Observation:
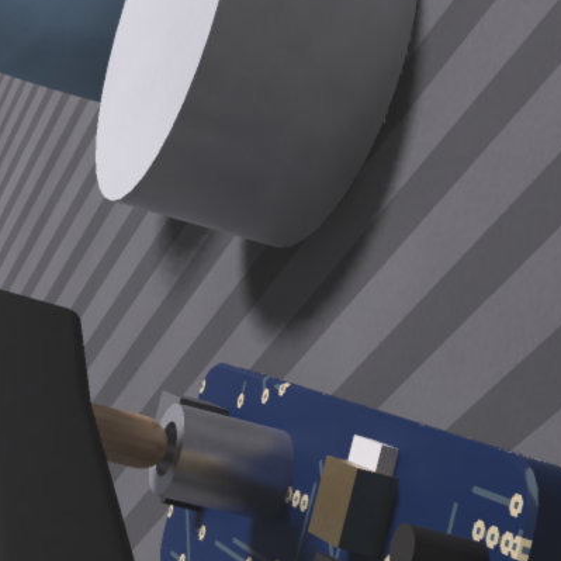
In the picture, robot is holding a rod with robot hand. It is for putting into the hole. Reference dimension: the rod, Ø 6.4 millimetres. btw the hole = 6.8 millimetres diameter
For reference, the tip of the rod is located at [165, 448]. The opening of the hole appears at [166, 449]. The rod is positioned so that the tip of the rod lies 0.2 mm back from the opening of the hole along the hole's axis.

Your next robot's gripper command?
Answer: It's lined up and straight, so slide it straight in.
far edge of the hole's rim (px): [158, 446]
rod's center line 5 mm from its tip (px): [126, 438]
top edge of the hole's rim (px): [172, 421]
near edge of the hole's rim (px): [174, 451]
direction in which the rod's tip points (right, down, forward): [0.95, 0.26, 0.18]
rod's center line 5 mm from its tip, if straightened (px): [126, 438]
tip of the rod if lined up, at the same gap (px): [165, 448]
